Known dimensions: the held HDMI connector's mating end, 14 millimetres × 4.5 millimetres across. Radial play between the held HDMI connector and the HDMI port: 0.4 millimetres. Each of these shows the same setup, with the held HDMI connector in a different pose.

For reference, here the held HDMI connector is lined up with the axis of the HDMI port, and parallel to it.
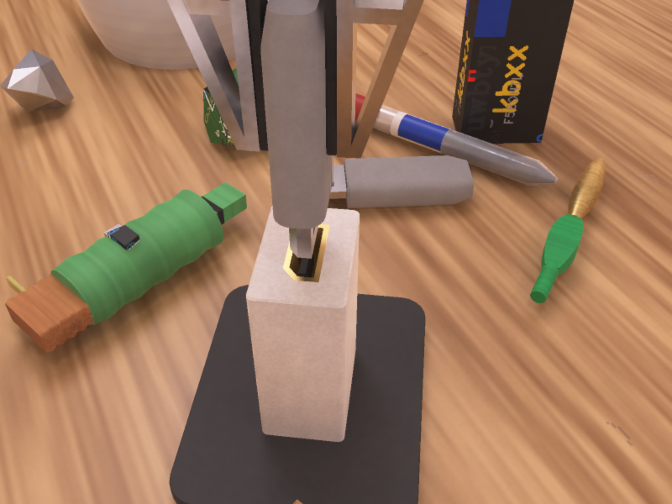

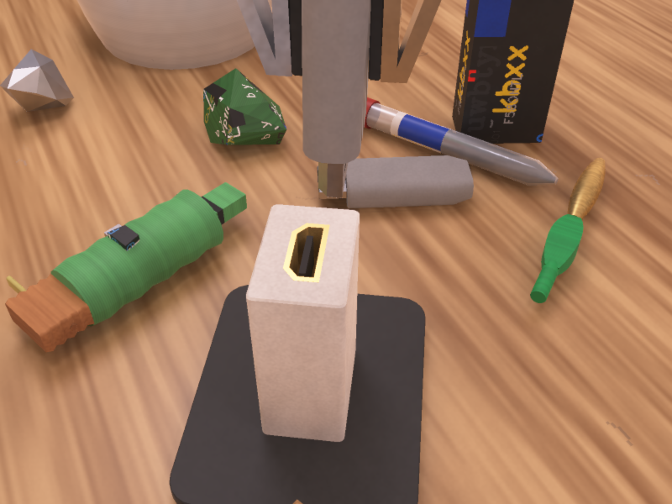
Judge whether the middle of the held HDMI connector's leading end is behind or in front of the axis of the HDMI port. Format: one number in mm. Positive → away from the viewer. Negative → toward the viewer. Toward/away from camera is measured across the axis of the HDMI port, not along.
-1
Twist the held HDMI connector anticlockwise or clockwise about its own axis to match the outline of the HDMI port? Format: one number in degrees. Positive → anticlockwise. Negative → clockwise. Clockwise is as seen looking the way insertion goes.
0

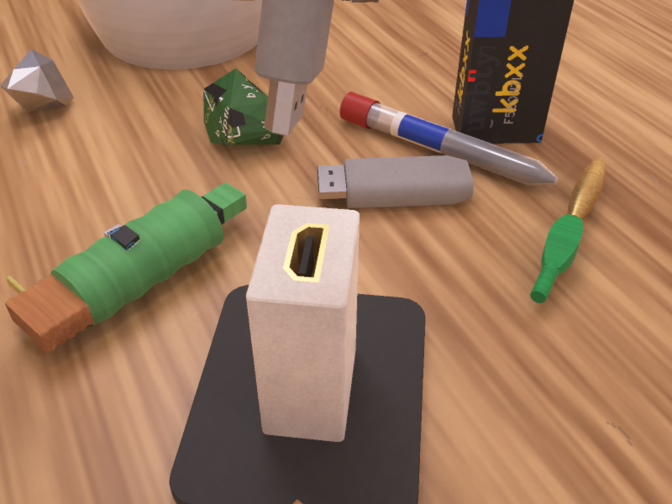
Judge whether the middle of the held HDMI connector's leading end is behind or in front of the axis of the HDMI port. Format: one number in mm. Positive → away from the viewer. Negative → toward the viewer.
0
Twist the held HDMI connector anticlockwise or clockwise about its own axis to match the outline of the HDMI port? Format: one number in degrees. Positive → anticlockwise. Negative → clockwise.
2

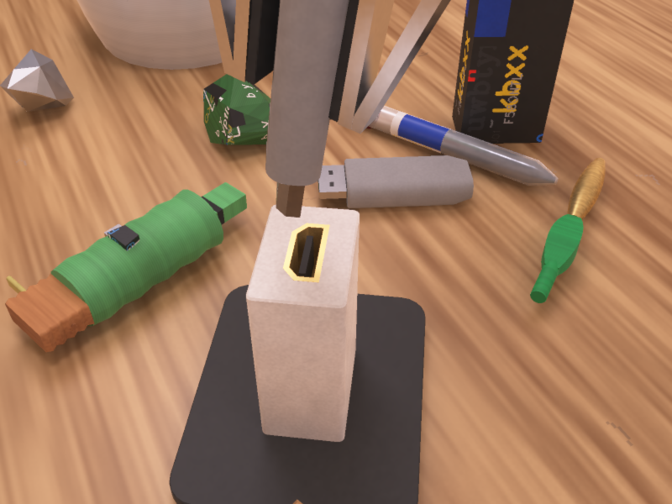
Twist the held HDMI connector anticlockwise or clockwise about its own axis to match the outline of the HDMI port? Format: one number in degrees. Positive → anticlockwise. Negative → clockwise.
-9

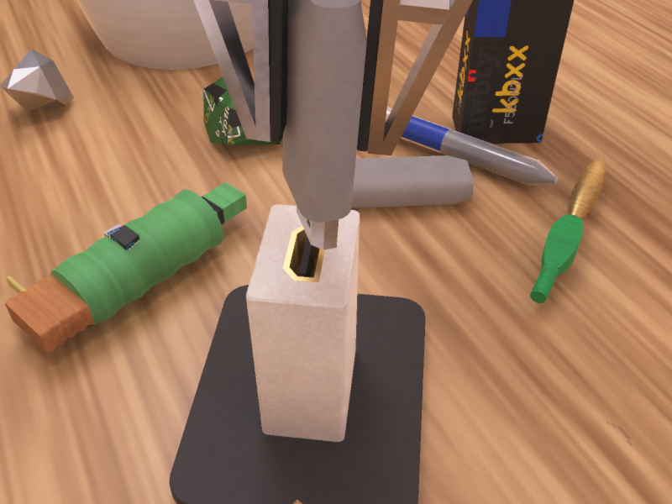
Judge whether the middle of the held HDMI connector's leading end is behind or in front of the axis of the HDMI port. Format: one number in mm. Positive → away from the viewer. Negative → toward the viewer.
0
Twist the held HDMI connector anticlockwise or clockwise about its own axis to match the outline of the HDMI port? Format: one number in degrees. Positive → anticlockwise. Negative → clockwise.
-25

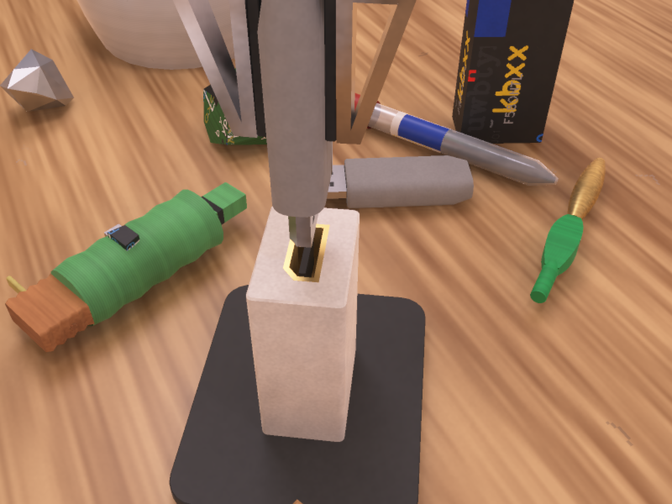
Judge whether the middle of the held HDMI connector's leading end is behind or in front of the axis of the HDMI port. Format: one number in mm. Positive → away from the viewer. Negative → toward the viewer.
0
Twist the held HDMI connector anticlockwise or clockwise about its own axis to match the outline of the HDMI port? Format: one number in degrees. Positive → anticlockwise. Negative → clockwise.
0
